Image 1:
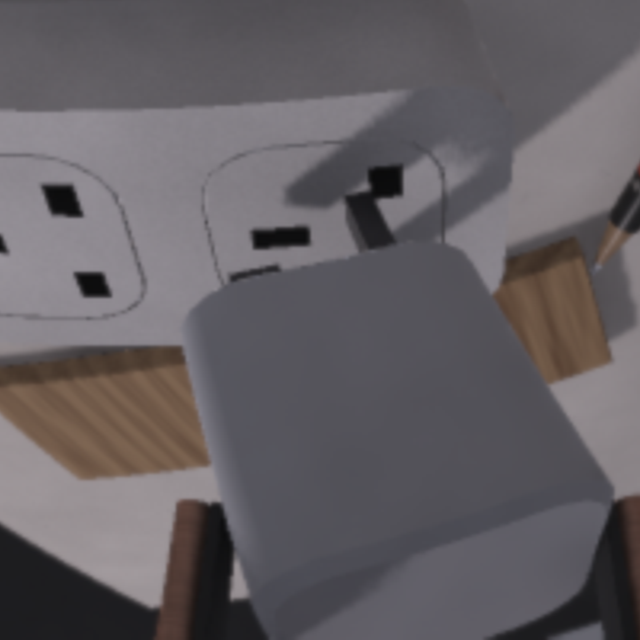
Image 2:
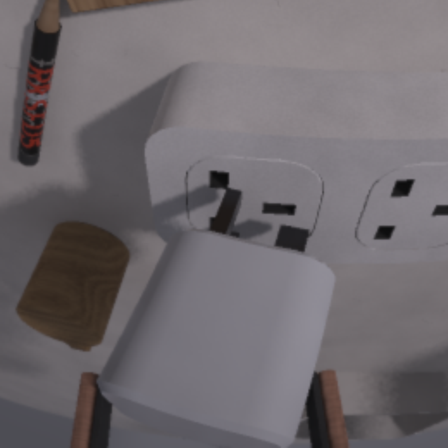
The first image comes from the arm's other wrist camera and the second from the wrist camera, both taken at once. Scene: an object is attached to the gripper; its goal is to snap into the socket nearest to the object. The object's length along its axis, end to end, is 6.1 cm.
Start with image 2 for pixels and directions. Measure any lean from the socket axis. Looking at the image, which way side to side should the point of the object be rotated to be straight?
Left
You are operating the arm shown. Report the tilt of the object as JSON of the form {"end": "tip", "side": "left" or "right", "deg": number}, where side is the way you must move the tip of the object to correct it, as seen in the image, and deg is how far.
{"end": "tip", "side": "left", "deg": 9.8}
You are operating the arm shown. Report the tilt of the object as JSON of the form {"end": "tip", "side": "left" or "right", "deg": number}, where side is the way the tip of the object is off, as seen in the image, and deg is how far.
{"end": "tip", "side": "right", "deg": 9.8}
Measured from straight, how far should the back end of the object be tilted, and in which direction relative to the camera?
3.0°, toward the camera
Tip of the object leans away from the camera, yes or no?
No
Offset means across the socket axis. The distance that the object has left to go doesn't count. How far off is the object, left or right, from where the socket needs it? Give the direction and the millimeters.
4.7 mm right
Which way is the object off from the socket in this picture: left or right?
right
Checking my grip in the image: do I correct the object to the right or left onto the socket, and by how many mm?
Left, 4.7 mm
